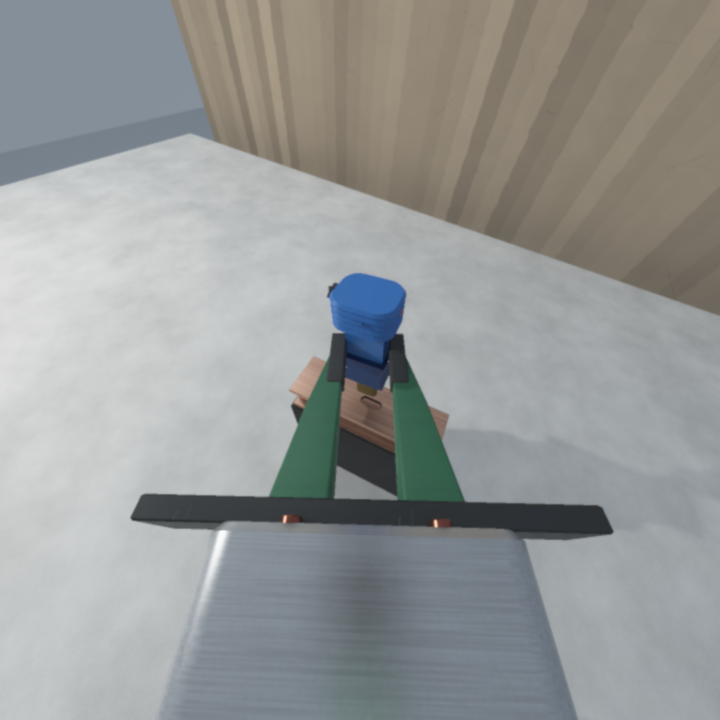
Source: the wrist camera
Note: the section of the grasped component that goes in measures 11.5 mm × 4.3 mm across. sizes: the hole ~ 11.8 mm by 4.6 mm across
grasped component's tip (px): (367, 391)
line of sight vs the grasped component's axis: 31.3°
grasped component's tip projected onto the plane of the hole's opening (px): (366, 396)
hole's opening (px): (371, 402)
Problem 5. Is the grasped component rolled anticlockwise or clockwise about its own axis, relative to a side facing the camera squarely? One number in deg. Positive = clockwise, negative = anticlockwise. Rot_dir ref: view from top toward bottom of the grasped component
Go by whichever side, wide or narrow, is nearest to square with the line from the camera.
22.7
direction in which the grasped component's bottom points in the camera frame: [0.02, 0.62, 0.79]
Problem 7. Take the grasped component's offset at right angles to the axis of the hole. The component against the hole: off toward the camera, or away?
away
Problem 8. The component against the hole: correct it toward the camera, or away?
toward the camera
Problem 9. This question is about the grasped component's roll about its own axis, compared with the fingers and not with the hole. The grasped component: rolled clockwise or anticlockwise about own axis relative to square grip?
clockwise
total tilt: 5.1°
